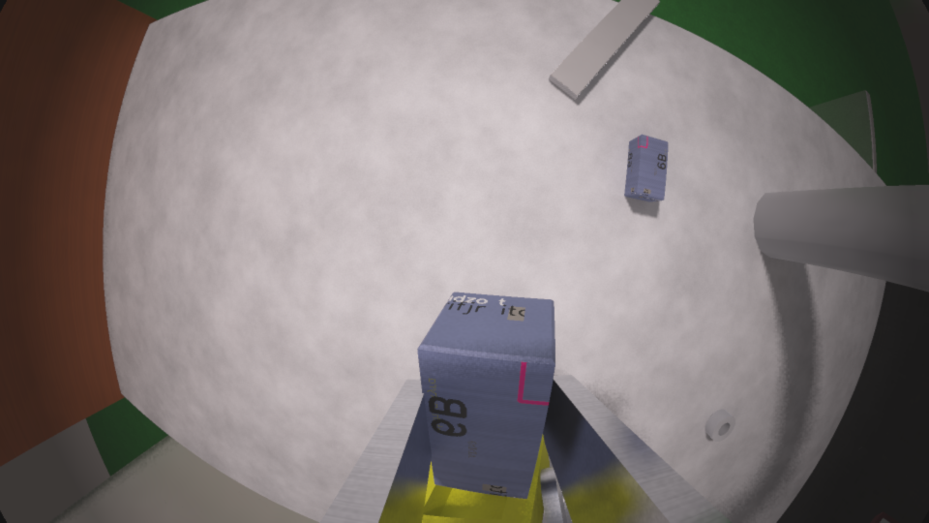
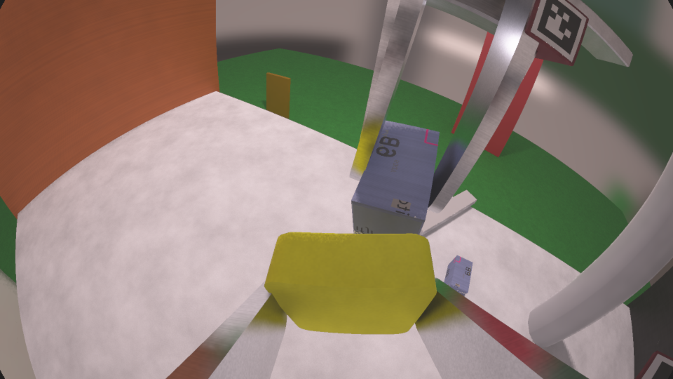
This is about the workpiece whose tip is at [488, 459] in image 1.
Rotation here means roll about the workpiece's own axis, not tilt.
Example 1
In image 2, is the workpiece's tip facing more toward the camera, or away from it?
toward
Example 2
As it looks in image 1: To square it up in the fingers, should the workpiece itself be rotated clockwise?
no
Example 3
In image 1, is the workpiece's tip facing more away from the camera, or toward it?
away
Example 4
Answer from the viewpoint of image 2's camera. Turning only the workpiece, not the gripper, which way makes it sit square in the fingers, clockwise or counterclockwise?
clockwise
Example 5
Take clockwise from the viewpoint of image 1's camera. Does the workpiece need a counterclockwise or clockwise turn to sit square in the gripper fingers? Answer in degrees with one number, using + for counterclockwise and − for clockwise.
+13
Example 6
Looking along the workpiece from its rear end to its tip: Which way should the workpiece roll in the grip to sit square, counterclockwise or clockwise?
counterclockwise
